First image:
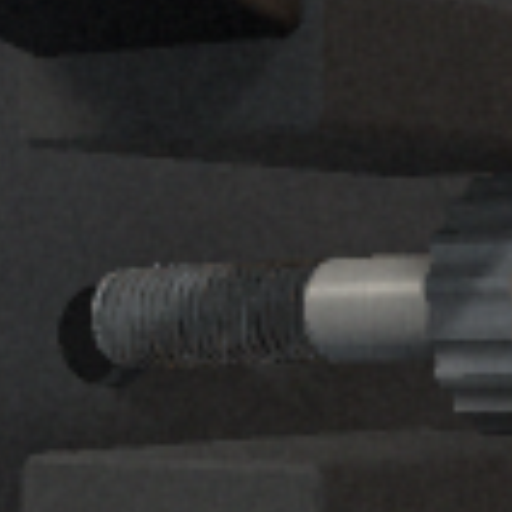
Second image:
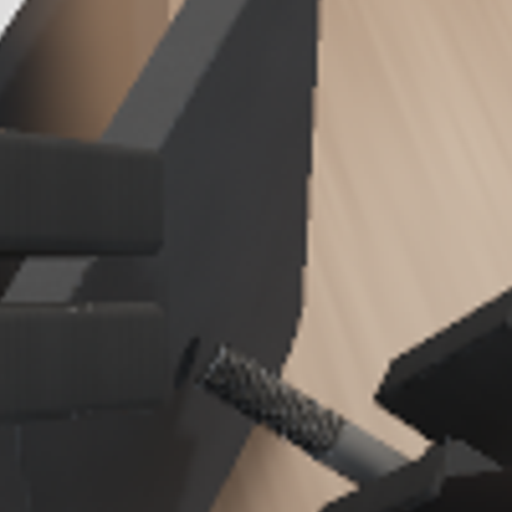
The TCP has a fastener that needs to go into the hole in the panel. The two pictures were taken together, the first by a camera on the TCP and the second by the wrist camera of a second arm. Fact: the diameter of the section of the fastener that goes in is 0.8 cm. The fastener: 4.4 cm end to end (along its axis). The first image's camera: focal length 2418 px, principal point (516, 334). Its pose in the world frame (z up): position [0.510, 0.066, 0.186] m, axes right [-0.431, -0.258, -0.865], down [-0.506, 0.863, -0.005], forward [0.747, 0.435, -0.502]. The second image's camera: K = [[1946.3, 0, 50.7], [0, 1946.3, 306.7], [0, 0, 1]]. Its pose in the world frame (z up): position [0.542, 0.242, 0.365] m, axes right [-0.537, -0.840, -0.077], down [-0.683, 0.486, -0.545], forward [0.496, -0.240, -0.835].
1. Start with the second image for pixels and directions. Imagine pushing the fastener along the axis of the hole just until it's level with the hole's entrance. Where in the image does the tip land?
(190, 356)

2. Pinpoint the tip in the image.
(208, 363)

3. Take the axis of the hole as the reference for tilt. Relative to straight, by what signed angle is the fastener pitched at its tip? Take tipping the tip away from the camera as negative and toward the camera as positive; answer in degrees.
+23°

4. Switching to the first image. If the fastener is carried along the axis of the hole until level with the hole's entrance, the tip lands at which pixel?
(110, 317)

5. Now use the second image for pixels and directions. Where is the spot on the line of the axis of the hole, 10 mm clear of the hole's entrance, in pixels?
(248, 387)

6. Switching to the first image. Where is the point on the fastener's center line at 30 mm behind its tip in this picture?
(425, 307)

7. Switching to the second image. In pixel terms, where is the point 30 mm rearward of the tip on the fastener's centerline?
(376, 467)

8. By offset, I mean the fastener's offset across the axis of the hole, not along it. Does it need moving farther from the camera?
No.

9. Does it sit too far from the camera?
Yes.

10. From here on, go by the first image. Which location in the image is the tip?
(123, 317)

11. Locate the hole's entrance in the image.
(109, 334)

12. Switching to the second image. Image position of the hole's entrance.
(186, 363)

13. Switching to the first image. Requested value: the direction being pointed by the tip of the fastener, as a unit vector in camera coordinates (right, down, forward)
[-0.82, 0.02, 0.57]

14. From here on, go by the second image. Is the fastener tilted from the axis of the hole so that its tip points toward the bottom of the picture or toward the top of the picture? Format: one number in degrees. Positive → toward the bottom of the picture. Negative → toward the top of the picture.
-11

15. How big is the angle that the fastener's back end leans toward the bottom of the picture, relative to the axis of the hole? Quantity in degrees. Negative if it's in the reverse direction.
11

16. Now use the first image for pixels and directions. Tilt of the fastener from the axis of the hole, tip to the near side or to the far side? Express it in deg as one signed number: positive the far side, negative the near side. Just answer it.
-25

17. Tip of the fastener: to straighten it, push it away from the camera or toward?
Away
